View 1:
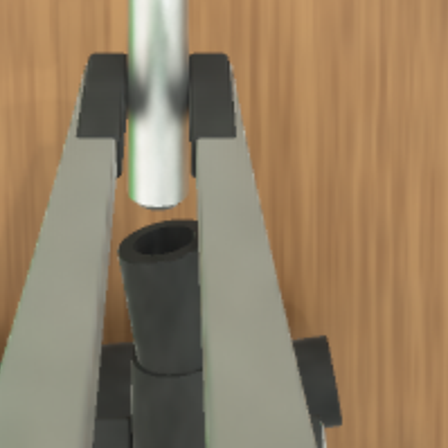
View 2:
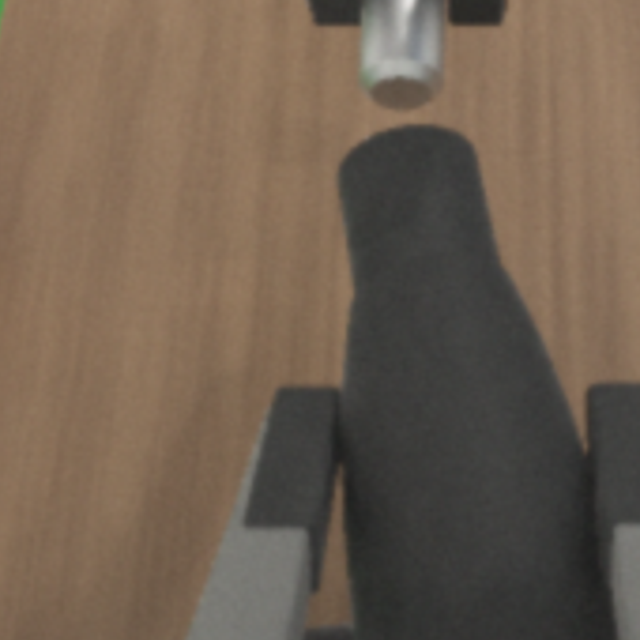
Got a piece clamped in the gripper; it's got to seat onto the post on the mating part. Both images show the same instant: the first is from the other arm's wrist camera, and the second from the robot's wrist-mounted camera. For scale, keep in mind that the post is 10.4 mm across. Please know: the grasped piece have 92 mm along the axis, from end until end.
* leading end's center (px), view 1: x=164, y=239
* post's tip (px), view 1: x=158, y=199
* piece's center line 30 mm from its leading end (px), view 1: x=196, y=409
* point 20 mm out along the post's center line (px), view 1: x=158, y=309
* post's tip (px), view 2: x=400, y=93
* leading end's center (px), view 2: x=407, y=168
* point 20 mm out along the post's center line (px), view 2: x=393, y=242
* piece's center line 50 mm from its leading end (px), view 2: x=482, y=572
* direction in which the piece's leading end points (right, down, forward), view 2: [-0.18, -0.70, 0.69]
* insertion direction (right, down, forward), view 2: [0.00, -0.78, 0.62]
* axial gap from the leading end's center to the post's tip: 8.7 mm
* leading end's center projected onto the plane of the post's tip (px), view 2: x=409, y=105
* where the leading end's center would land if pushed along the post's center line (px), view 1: x=164, y=192
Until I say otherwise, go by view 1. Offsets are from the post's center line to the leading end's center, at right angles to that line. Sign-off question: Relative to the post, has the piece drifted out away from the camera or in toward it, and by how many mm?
Out away from the camera, 2.6 mm
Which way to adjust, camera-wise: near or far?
Near.
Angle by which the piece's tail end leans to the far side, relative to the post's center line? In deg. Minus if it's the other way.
-6
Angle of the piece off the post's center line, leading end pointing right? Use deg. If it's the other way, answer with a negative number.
-11
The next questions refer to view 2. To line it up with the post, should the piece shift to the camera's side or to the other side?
the camera's side
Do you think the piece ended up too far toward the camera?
No
